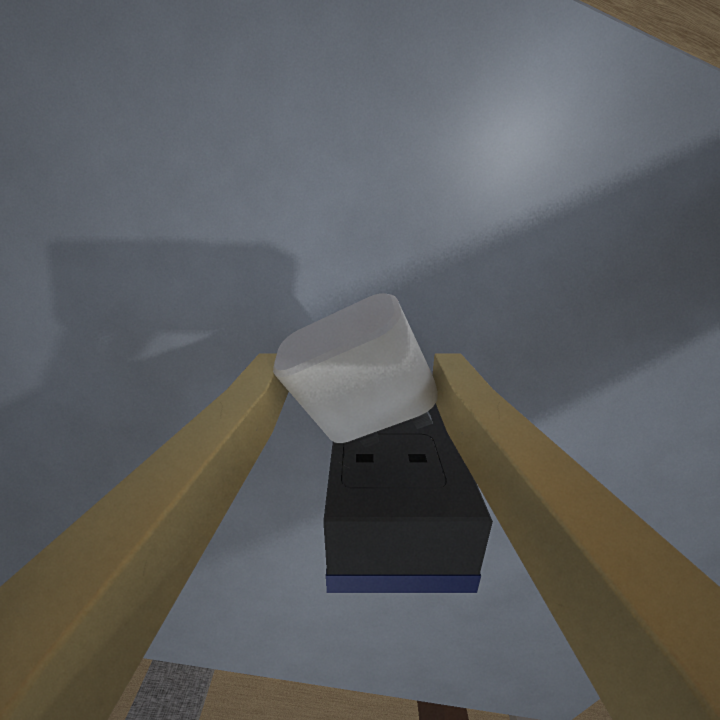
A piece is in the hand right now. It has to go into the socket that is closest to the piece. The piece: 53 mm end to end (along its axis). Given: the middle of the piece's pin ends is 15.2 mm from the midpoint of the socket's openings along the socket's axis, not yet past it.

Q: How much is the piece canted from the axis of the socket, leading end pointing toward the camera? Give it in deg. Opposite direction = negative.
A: -17

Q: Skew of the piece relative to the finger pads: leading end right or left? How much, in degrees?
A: 26° right

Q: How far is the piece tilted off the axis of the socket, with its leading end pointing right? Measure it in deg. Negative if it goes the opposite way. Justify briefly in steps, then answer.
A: Leading end at (397, 432)
50 mm back along its center line: (336, 337)
If it were straight, that would be at (405, 307)
The difference has a component of 64.8 px left
At about 3.17 px/mm, that's 64.8 / 3.17 = 20.4 mm
Its back end leans asin(20.4 / 50) = 24° that way, so its leading end points right
Answer: 24

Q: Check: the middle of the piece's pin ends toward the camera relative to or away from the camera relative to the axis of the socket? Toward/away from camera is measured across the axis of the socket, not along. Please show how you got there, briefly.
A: Leading end at (397, 432), socket at (391, 458)
Gap along the axis ≈ 15.2 mm
Pushed straight in, it lands at (395, 463)
Its miss has a component of 4.4 px toward the camera
Scale that way ≈ 1.68 px/mm
Offset = 4.4 / 1.68 = 2.6 mm
Answer: toward
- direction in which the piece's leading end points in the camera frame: [0.44, 0.71, 0.56]
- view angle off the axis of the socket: 49°
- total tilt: 29°
